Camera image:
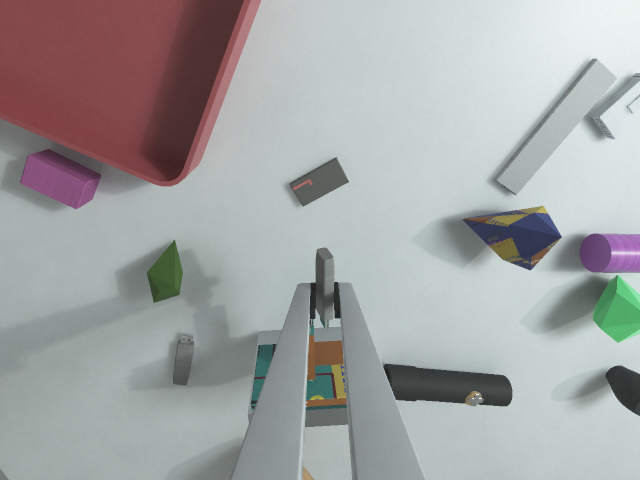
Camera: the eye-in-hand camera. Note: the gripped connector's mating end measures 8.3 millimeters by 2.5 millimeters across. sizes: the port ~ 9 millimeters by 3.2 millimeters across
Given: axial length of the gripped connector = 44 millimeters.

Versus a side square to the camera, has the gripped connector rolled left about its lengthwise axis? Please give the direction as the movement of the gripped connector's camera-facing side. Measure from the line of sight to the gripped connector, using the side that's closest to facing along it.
no
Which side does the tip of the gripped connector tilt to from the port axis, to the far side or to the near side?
far side
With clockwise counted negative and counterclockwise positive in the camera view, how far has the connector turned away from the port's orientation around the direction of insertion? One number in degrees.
+18°
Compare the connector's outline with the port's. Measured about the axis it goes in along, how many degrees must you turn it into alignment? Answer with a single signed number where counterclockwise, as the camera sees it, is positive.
-18 degrees
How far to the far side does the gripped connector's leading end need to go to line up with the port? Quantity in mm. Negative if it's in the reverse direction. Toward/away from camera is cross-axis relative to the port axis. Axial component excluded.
7.8
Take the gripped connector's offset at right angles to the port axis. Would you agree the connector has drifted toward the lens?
Yes
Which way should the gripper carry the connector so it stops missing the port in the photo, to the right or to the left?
It should carry it to the left.
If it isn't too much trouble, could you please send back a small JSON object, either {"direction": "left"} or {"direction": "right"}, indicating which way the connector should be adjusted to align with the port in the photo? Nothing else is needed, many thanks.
{"direction": "left"}
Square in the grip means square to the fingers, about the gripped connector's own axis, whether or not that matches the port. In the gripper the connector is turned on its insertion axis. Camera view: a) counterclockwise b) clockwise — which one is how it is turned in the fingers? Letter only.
a
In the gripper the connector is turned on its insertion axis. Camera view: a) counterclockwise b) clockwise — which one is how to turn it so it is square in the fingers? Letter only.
b
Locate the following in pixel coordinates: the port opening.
[307, 320]
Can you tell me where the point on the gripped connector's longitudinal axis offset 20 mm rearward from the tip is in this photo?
[324, 294]
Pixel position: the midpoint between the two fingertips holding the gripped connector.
[324, 286]
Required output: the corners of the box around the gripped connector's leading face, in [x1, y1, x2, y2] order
[320, 318, 329, 329]
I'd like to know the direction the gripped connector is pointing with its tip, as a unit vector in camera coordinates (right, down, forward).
[0.01, 0.83, 0.55]
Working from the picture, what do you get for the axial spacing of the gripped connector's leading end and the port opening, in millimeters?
3.3
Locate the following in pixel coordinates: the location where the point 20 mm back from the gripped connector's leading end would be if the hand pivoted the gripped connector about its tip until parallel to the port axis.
[323, 290]
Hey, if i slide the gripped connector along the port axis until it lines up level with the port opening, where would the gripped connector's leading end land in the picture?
[324, 329]
